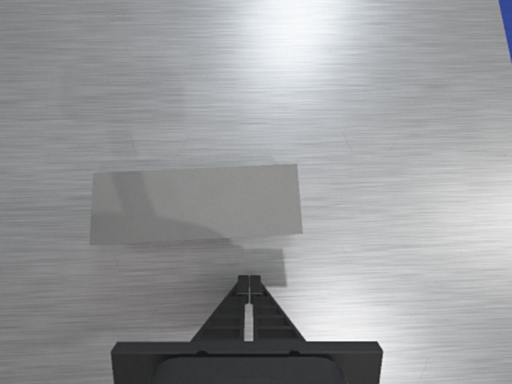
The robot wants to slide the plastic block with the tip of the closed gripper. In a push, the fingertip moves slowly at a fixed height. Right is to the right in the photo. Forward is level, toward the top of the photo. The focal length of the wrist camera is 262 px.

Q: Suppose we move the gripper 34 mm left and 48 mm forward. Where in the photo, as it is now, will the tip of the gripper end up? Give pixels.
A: (199, 204)

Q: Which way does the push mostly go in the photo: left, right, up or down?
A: up

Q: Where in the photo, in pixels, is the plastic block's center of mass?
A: (202, 206)

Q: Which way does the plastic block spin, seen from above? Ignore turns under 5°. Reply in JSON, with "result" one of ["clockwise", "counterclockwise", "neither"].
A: {"result": "neither"}

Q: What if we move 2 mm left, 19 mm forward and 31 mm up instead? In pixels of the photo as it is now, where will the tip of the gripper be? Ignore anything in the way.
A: (246, 253)
